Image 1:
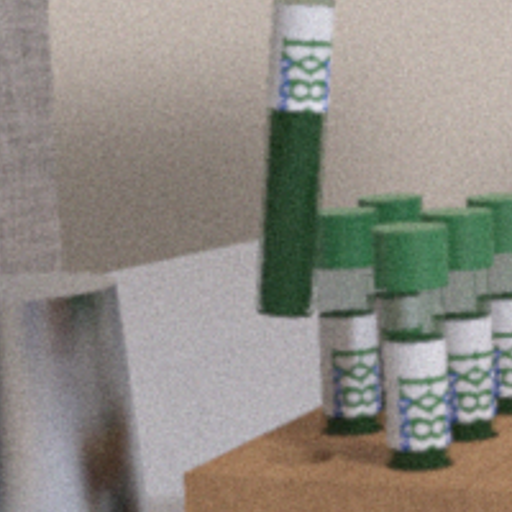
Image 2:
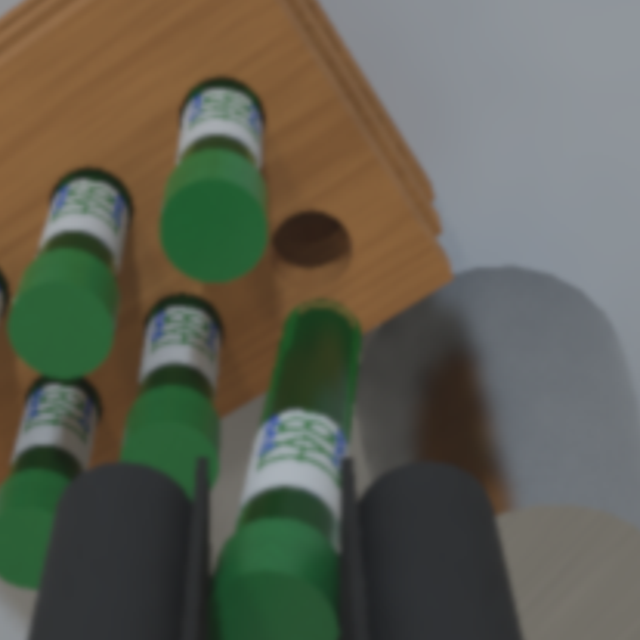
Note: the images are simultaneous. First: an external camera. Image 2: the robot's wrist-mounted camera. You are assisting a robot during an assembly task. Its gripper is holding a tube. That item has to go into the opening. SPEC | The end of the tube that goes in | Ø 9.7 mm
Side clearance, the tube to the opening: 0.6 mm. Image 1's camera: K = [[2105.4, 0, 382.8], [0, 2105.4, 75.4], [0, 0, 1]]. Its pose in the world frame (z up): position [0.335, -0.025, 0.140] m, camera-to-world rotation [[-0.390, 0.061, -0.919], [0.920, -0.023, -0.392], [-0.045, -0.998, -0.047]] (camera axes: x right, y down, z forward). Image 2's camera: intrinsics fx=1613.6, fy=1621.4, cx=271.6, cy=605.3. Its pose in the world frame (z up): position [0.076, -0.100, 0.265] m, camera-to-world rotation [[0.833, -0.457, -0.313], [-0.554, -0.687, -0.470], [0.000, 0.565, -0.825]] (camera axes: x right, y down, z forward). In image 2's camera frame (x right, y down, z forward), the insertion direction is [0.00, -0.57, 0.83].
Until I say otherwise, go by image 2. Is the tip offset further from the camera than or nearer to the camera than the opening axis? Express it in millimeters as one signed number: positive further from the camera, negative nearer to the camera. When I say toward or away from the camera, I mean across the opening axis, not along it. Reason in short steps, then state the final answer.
Image 2: tip at [322, 334], opening at [311, 250]
Image 1: tip at [284, 313], opening at [300, 457]
Let g be the gap along the axis, d the offset away from image 2's camera, and s the offset to the right in image 2
s ≈ 0.8 mm
In image 2 it looks 9.8 mm out along the axis: 0.38 g + 0.93 d = 9.8
In image 1 it looks 22.7 mm out along the axis: 0.98 g + 0.18 d - 0.13 s = 22.7
Solving: g = 23.1 mm, d = 1.1 mm
=> 1.1

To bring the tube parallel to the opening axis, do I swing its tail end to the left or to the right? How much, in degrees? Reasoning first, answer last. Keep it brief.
Tip at [322, 334]
50 mm back along its center line: [286, 535]
If it were straight, that would be at [336, 561]
The difference has a component of 48.0 px to the left
At about 10.63 px/mm, that's 48.0 / 10.63 = 4.5 mm
Its tail end leans asin(4.5 / 50) = 5° that way, so its tip points to the right
=> 5° right

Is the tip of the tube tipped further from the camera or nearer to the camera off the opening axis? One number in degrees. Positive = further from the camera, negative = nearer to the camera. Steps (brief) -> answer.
Tip at [322, 334]
50 mm back along its center line: [286, 535]
If it were straight, that would be at [336, 561]
The difference has a component of 26.5 px nearer to the camera
At about 9.02 px/mm, that's 26.5 / 9.02 = 2.9 mm
Its tail end leans asin(2.9 / 50) = 3° that way, so its tip points further from the camera
=> 3
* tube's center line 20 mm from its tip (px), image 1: [292, 188]
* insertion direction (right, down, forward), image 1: [0.05, 1.00, 0.05]
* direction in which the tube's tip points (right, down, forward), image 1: [-0.06, 1.00, 0.04]
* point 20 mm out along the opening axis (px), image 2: [314, 314]
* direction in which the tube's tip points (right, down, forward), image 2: [0.09, -0.52, 0.85]
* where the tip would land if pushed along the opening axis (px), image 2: [317, 259]
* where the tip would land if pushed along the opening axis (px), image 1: [291, 457]

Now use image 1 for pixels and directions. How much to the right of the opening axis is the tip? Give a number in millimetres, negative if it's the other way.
-1.4

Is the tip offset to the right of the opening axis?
no
